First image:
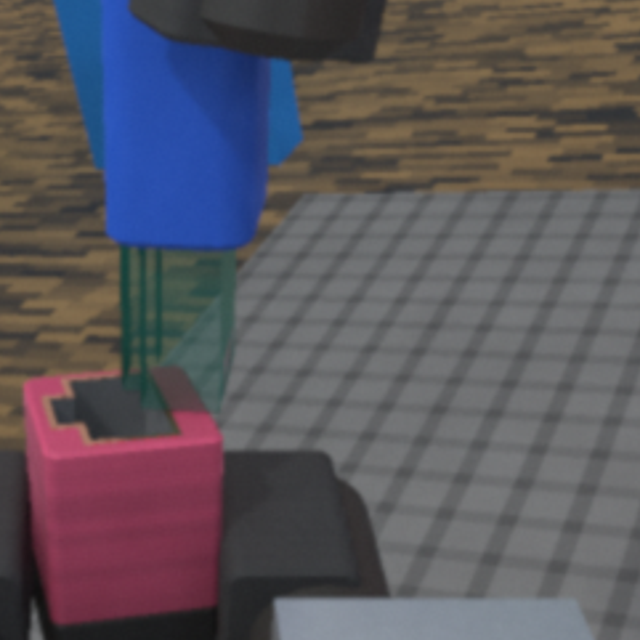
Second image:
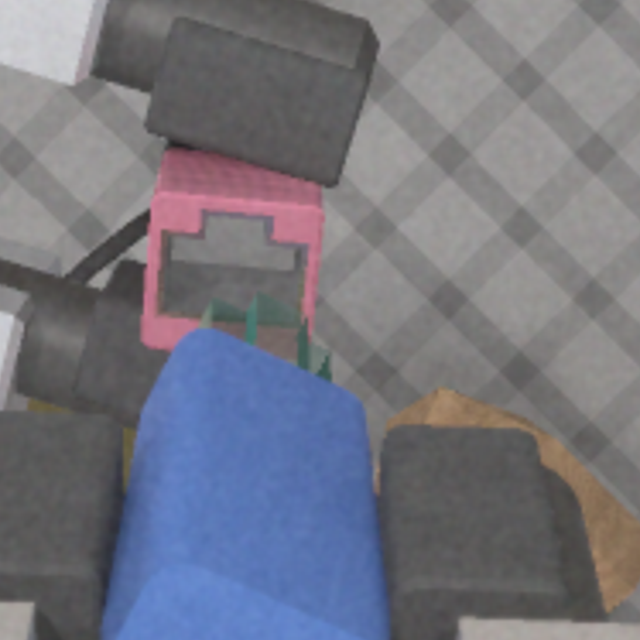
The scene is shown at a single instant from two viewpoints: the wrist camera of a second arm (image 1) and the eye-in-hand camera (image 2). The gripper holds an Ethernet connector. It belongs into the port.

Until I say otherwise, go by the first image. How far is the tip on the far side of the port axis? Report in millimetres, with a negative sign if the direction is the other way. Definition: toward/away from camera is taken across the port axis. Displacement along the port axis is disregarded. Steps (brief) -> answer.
The first image: tip at (189, 383), port at (119, 406)
The second image: tip at (255, 353), port at (231, 279)
Let g be the gap along the axis, d the offset away from the first image's camera, and s the offset to the right in the first image
s ≈ 6.0 mm
In the first image it looks 1.8 mm out along the axis: 0.9 g + 0.43 d - 0.01 s = 1.8
In the second image it looks 2.6 mm across the axis (right is positive): 0.98 d - 0.22 s = 2.6
Solving: g = 0.2 mm, d = 4.0 mm
Final answer: 4.0
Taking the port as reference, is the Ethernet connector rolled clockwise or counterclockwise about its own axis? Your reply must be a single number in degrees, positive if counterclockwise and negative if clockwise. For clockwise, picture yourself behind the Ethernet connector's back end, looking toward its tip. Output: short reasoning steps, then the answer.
Across its tip, its midline runs from (139, 380) to (239, 386)
Matched to the port, that would run from (139, 388) to (238, 379)
So it's rolled about 21° clockwise
Final answer: -21
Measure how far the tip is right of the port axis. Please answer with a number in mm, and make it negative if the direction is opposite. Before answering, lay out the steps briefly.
Tip at (189, 383), port at (119, 406)
Gap along the axis ≈ 0.2 mm
Pushed straight in, it lands at (189, 385)
Its miss has a component of 70.2 px right
Scale that way ≈ 11.69 px/mm
Offset = 70.2 / 11.69 = 6.0 mm
Final answer: 6.0
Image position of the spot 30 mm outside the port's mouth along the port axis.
(112, 45)
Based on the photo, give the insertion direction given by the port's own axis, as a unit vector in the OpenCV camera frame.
[0.02, 0.90, 0.43]
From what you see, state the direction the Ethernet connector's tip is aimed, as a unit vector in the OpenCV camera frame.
[0.02, 0.90, 0.43]
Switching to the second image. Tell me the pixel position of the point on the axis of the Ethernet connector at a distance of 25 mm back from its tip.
(251, 467)
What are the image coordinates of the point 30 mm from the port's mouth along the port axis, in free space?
(221, 407)
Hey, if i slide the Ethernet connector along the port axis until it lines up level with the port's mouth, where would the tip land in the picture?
(255, 353)
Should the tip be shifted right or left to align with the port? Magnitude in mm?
2.5 mm left
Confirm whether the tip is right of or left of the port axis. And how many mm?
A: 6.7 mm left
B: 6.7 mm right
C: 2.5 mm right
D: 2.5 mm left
C
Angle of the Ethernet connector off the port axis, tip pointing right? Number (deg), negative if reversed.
0
